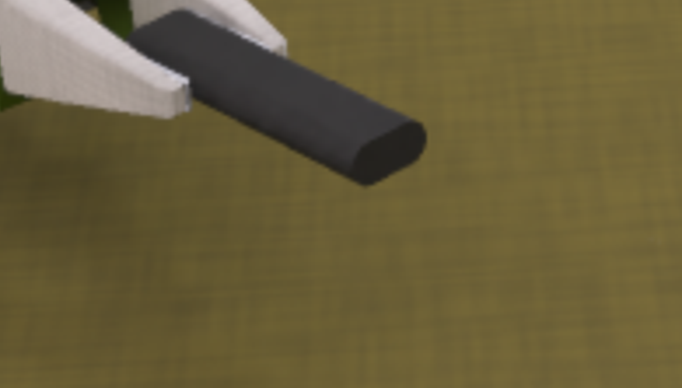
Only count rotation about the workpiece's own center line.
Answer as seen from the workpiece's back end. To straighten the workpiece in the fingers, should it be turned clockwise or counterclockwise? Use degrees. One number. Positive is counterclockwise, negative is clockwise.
3

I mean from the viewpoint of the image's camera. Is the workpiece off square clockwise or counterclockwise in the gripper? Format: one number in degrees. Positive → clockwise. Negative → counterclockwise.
-3
